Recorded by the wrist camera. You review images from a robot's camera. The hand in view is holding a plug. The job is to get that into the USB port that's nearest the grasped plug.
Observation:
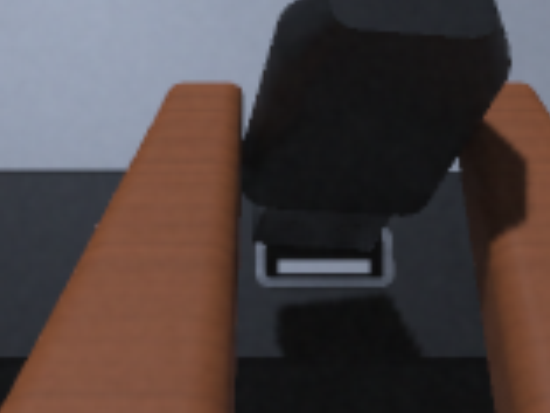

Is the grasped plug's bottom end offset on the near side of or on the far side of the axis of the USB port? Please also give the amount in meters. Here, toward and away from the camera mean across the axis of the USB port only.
Near side, 0.0002 m

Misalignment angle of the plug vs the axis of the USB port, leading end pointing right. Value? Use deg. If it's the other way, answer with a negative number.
-8.4

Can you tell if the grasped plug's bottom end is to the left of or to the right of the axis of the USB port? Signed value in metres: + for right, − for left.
-0.0014

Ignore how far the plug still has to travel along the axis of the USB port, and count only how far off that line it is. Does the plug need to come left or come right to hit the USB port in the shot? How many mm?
Right, 1.4 mm
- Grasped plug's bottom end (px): [312, 226]
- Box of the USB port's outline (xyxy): [265, 234, 384, 278]
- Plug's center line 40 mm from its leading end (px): [405, 22]
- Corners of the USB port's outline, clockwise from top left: [265, 234], [382, 234], [384, 278], [265, 278]
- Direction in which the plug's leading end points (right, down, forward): [-0.15, 0.51, 0.85]
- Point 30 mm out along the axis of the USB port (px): [334, 129]
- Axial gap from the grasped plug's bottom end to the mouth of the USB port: 0.0086 m
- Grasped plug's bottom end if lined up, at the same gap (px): [326, 224]
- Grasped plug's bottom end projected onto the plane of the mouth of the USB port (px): [310, 257]
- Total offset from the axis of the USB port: 0.0015 m
